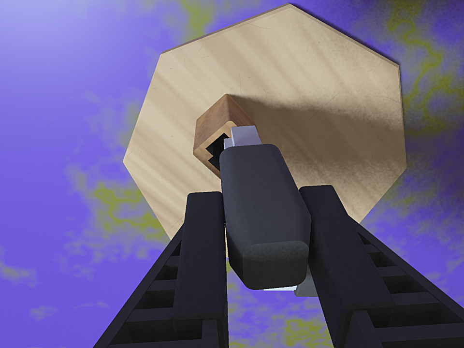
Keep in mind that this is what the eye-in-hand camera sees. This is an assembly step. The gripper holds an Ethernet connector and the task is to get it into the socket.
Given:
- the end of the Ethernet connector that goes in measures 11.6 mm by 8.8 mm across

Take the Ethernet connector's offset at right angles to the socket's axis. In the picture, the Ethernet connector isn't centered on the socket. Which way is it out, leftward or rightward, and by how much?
Rightward, 4.4 mm
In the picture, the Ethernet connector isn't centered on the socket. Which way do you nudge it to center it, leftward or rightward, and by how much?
Leftward, 4.4 mm
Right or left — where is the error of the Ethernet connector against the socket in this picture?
Right
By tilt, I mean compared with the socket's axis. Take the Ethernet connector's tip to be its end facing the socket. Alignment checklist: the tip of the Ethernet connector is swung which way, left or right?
left
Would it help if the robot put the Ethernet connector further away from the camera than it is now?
Yes
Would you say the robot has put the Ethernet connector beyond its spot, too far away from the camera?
No
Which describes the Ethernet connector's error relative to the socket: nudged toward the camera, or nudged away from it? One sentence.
It's nudged toward the camera.
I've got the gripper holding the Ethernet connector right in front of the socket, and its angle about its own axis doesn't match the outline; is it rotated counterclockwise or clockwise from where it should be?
It's rotated 39° clockwise from where it should be.
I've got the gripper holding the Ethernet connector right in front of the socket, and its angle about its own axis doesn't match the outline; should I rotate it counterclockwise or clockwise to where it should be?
Rotate it 39° counterclockwise.
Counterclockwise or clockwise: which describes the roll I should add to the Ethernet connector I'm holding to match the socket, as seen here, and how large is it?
Counterclockwise, 39°.
